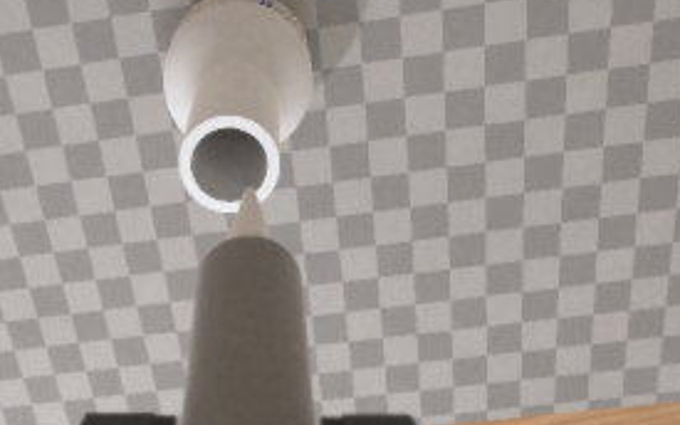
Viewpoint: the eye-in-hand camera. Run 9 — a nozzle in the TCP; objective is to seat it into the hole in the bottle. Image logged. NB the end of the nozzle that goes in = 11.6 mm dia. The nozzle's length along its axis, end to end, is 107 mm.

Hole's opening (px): (229, 165)
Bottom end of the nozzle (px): (249, 192)
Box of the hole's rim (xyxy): [190, 127, 268, 202]
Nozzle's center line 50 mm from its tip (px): (249, 307)
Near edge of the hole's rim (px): (231, 127)
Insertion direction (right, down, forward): [0.04, -0.56, 0.83]
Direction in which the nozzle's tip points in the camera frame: [0.03, -0.54, 0.84]
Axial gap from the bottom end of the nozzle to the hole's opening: 24.3 mm
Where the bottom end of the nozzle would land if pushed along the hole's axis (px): (252, 150)
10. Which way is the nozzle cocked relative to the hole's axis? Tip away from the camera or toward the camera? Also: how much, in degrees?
Away, 1°
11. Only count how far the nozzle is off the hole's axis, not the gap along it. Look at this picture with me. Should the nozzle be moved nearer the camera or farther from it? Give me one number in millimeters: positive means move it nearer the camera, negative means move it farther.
-3.9 mm
